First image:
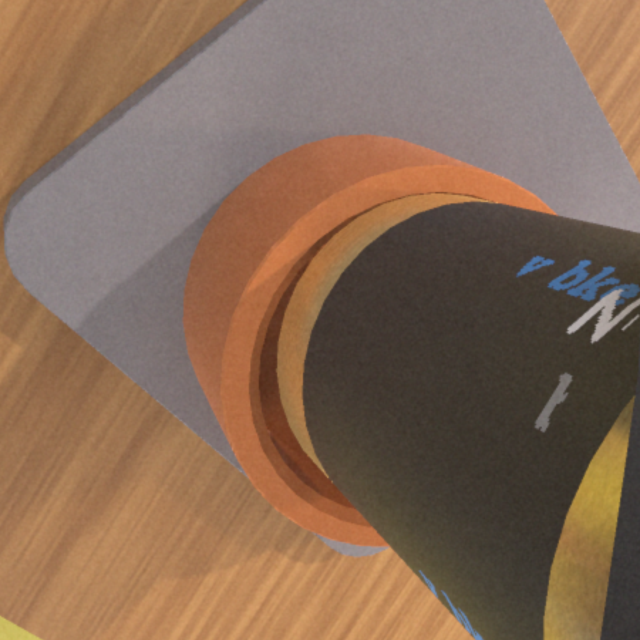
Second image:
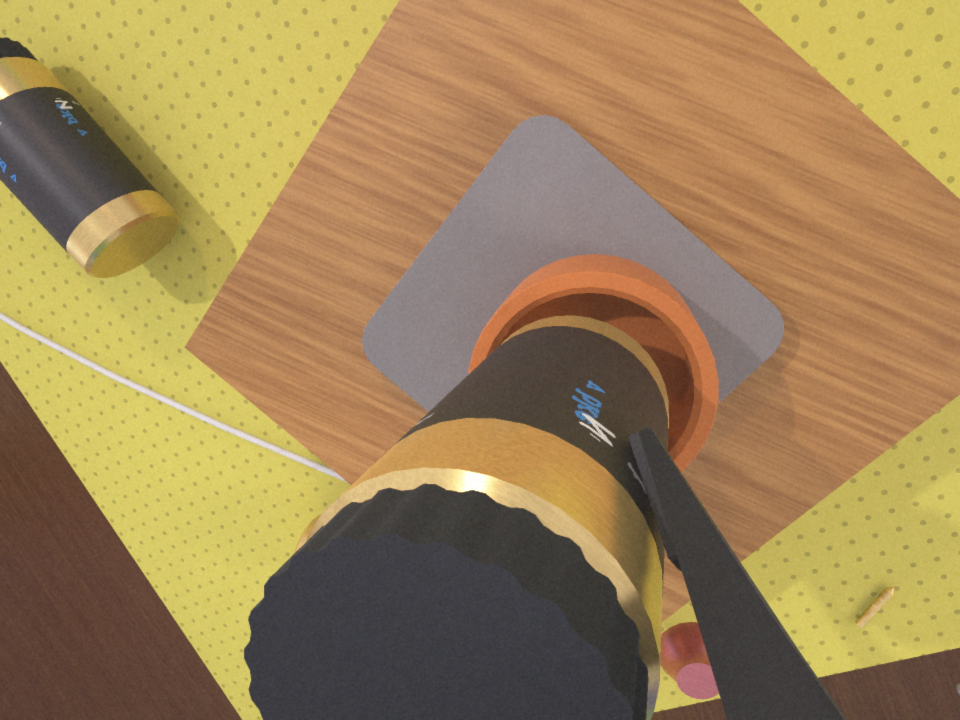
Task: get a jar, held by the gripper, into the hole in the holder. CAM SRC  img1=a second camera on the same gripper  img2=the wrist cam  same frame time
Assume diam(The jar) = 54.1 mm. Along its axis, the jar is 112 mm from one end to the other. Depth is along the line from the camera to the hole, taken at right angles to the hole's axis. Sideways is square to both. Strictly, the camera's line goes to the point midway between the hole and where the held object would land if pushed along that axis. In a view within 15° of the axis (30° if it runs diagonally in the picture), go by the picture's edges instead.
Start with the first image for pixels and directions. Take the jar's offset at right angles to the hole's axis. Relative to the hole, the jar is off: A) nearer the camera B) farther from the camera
A
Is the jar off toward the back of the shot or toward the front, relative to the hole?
Toward the front
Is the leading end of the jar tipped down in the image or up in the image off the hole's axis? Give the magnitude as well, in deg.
5.2° down
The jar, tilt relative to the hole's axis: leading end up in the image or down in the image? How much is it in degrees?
5.2° down
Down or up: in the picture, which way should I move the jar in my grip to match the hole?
down
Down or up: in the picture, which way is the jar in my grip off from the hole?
up
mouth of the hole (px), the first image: (431,371)
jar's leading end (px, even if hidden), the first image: (430,352)
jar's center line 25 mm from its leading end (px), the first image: (501,392)
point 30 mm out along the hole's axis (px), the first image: (509,442)
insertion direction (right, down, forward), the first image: [-0.48, -0.38, 0.79]
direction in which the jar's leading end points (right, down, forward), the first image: [-0.52, -0.29, 0.81]
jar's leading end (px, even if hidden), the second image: (571,405)
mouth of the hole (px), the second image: (587,395)
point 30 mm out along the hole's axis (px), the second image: (583,437)
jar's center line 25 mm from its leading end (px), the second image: (555,439)
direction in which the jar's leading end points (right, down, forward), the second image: [0.30, -0.27, 0.91]
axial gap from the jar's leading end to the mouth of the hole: 2.6 mm
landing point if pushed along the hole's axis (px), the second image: (572,402)
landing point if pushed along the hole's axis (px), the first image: (424,346)
